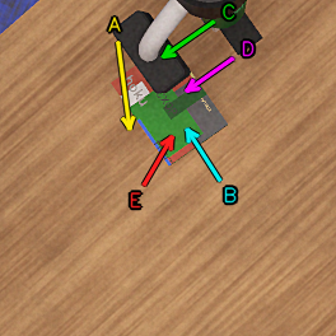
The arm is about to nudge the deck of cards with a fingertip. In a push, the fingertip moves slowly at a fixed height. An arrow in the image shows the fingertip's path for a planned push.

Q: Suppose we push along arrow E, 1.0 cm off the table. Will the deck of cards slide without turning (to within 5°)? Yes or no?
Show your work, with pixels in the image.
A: The push goes from (144, 184) to (171, 137).
In the image, it goes mostly up.
The center of mass is at (169, 104).
The push's line passes right of the center of mass.
Pushing up, right of the center of mass, turns it counterclockwise.
Answer: No
